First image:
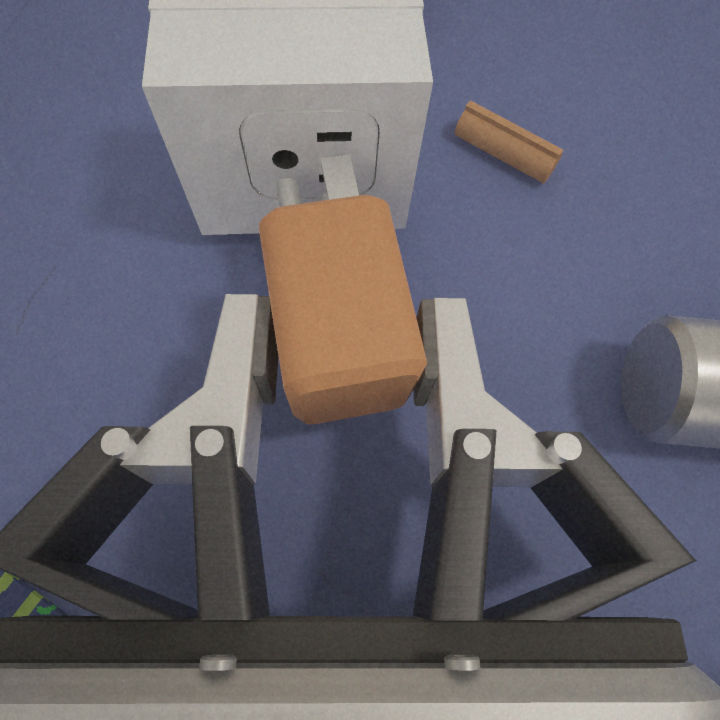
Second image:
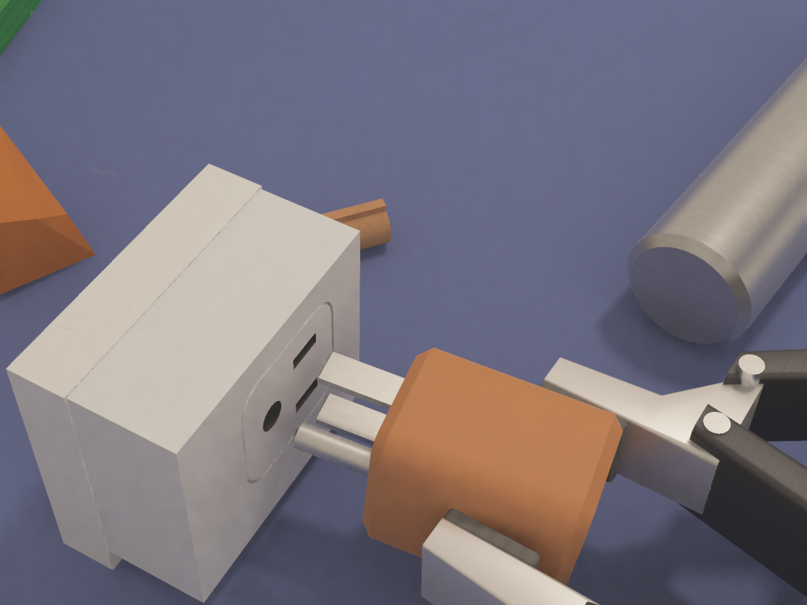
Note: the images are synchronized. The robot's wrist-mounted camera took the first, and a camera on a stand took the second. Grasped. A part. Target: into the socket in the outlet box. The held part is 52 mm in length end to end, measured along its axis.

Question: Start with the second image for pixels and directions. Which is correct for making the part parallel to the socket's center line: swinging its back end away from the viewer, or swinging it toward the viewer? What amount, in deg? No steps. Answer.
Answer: toward, 7°
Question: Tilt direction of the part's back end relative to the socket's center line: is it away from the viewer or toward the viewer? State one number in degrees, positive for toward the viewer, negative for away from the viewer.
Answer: -7
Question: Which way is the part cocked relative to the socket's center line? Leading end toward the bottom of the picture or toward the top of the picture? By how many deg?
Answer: down, 4°
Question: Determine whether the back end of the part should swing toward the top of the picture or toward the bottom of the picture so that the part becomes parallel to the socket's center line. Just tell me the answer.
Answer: down
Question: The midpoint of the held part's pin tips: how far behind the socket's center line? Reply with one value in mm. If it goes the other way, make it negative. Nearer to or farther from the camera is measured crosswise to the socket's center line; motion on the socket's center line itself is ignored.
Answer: 2
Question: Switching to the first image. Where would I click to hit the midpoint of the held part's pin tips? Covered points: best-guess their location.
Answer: (312, 179)
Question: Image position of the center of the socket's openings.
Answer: (311, 159)
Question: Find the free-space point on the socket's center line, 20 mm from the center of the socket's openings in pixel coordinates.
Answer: (314, 233)
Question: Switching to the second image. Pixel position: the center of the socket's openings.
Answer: (290, 393)
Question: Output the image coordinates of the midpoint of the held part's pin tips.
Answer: (310, 408)
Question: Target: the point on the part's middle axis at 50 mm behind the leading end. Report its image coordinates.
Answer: (579, 511)
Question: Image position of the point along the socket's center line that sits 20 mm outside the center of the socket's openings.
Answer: (388, 439)
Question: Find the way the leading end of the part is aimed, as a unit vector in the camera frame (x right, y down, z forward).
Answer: [-0.93, -0.34, 0.17]
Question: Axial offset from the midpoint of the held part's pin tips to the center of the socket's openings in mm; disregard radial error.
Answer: 4 mm
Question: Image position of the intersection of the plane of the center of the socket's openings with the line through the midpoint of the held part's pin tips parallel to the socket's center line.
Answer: (290, 399)
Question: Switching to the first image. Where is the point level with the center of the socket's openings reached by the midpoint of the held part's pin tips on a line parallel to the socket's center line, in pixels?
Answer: (311, 164)
